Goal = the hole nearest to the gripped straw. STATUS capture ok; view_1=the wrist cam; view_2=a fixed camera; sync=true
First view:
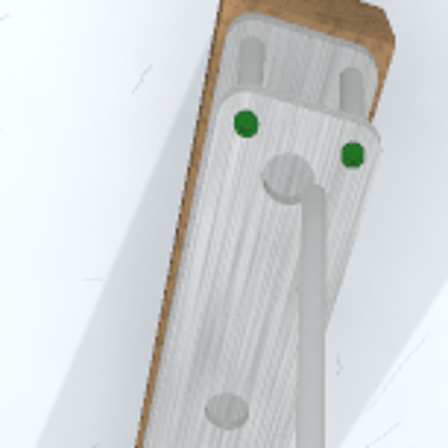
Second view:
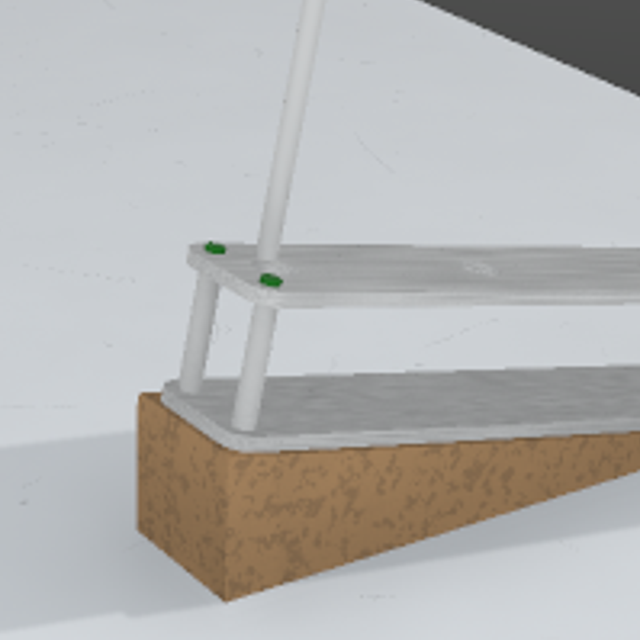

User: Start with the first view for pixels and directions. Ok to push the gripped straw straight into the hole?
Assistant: Not yet. Shift the gripped straw 5.0 mm left and 2.9 mm towards the camera. Then guide it straight in.
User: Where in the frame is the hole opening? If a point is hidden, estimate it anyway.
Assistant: (288, 179)
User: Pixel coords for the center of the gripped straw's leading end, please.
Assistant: (314, 196)
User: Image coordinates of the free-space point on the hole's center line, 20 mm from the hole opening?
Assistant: (286, 235)
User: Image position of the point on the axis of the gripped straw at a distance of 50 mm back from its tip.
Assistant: (311, 349)
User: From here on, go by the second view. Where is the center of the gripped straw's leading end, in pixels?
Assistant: (266, 257)
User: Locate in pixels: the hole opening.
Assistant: (274, 267)
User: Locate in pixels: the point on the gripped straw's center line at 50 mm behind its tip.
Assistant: (310, 23)
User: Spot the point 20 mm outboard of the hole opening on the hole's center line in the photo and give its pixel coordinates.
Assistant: (292, 173)
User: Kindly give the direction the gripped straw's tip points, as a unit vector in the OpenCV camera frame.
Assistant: [-0.17, 0.98, 0.13]
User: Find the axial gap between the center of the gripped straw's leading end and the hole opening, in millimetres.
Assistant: 0.3 mm
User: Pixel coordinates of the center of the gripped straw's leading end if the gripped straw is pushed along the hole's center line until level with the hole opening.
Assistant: (265, 259)
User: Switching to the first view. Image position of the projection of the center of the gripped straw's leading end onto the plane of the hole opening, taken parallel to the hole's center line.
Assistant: (314, 195)
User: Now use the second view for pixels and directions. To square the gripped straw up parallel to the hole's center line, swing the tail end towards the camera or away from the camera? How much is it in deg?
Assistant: 0°
